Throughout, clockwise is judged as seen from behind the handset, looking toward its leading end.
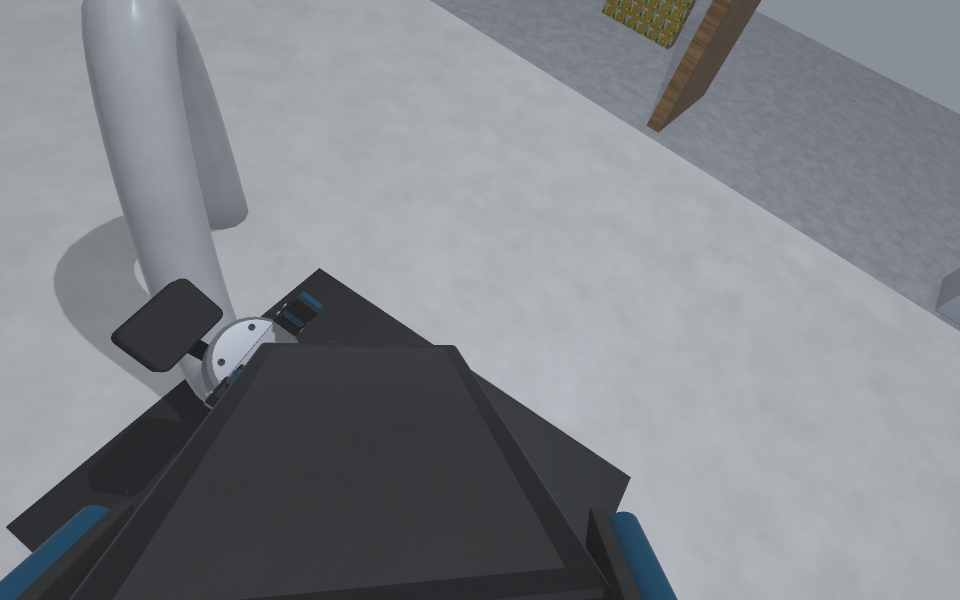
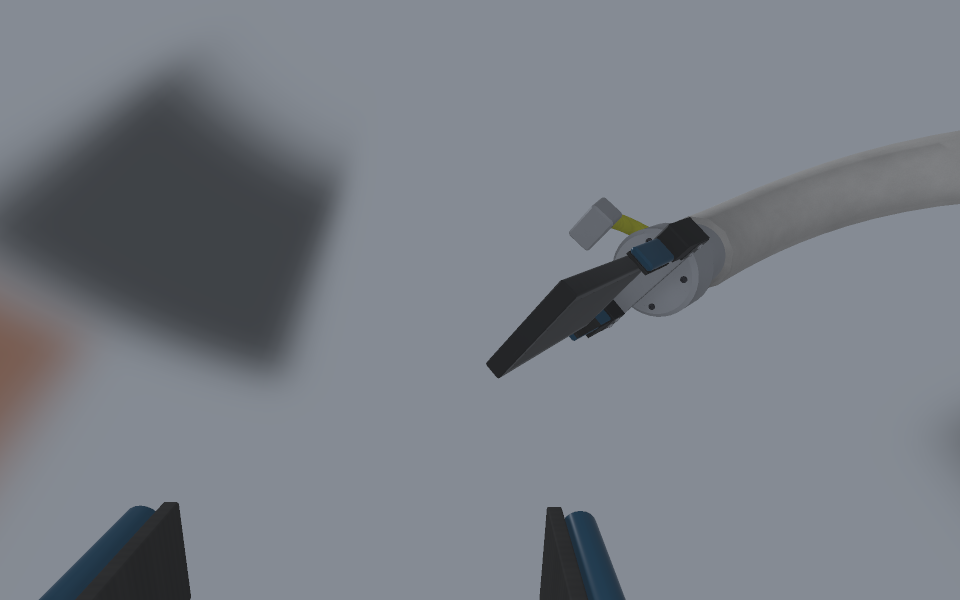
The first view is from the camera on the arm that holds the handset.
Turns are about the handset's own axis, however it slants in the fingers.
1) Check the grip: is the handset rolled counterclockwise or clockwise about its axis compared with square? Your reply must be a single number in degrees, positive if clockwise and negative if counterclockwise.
2

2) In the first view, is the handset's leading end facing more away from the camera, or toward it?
away

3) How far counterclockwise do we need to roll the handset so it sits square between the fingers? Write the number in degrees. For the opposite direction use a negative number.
2
